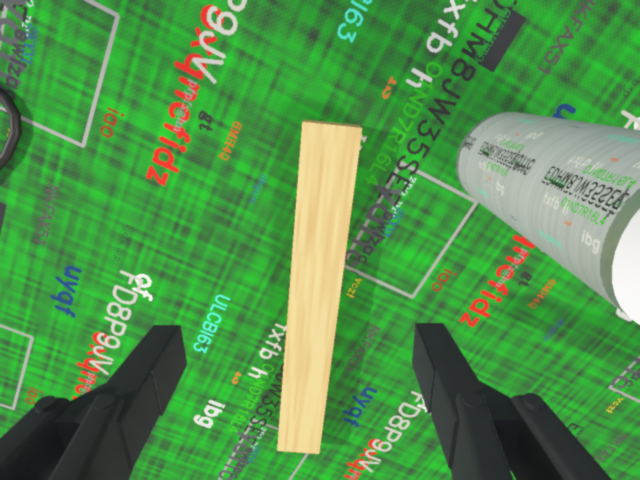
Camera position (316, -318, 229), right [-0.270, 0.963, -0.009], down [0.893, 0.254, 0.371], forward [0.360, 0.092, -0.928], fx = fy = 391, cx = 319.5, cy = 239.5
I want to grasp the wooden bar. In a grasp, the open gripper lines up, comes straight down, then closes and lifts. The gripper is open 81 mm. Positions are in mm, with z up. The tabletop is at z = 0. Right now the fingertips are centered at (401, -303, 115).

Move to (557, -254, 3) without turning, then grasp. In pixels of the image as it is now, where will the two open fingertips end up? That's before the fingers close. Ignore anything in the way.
(265, 430) and (370, 429)

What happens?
It's held firmly, and lifts cleanly.

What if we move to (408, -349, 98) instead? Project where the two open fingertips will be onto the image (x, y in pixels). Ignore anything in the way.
(78, 306) and (286, 304)

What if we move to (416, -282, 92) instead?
(244, 352) and (433, 351)

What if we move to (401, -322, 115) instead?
(129, 333) and (360, 331)

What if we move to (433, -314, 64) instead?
(185, 329) and (346, 327)
